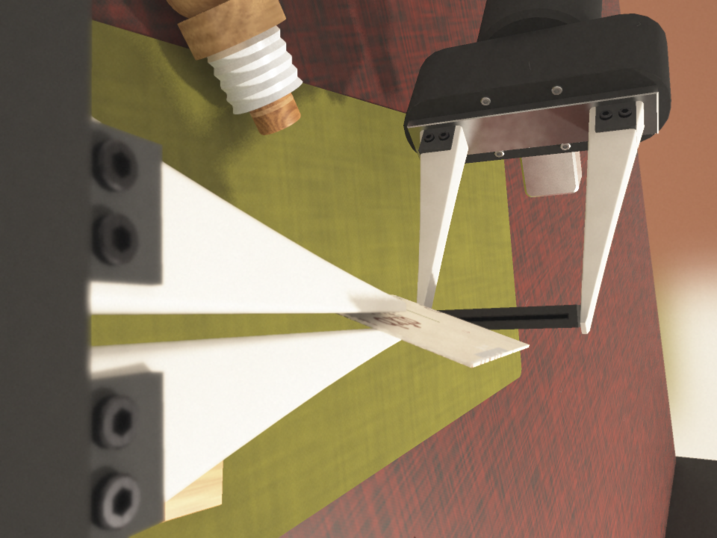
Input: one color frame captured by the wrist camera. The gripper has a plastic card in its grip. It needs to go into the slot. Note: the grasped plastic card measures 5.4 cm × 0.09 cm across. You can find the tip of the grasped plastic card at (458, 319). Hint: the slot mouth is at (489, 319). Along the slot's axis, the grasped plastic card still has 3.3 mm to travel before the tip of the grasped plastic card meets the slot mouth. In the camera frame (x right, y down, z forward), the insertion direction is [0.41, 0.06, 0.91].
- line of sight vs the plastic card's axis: 15°
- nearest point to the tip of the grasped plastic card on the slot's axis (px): (488, 319)
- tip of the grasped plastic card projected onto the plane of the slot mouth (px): (460, 319)
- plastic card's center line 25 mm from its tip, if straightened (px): (439, 320)
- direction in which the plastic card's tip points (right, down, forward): [0.41, 0.06, 0.91]

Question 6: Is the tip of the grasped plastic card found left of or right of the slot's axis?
left
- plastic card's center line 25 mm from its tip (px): (439, 320)

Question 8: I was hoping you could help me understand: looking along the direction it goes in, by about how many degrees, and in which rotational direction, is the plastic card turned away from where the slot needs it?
22° clockwise

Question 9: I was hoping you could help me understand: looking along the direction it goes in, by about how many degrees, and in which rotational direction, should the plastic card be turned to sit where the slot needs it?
22° counterclockwise

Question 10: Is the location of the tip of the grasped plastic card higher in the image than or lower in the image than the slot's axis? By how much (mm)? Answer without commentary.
0.3 mm lower

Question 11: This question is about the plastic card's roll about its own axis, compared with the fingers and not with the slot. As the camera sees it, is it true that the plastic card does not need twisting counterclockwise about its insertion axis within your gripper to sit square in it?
No

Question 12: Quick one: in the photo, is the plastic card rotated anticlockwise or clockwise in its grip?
It's rotated clockwise in its grip.
